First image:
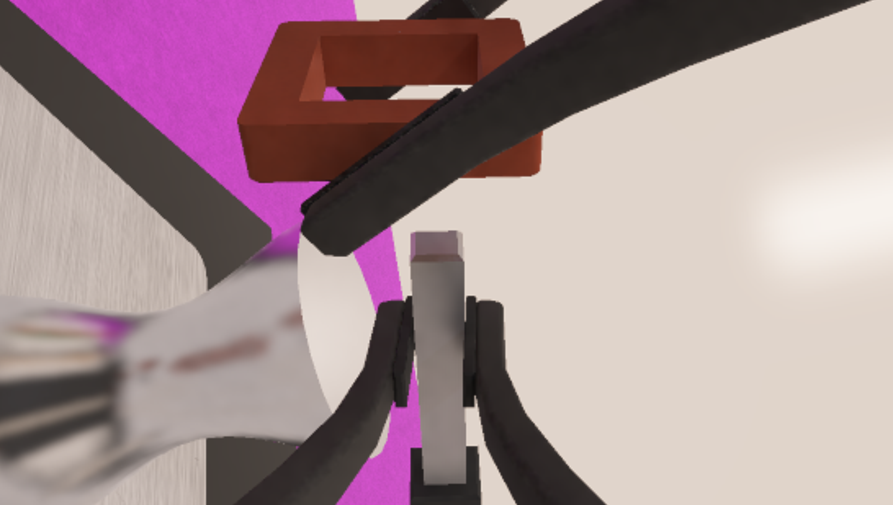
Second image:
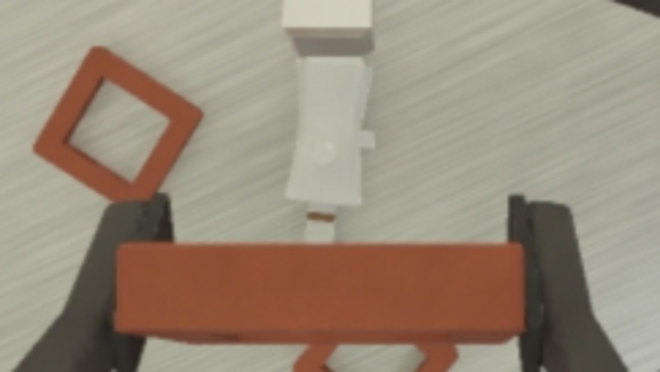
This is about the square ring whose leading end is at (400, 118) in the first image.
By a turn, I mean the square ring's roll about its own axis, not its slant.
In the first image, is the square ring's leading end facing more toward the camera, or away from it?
away

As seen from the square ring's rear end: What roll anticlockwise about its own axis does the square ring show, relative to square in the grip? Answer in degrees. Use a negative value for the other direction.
1

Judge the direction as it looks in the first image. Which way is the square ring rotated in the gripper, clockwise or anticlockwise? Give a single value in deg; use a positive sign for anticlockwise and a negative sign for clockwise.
1

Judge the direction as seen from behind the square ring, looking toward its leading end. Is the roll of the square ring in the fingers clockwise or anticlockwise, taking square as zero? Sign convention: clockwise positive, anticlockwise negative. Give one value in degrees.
-1
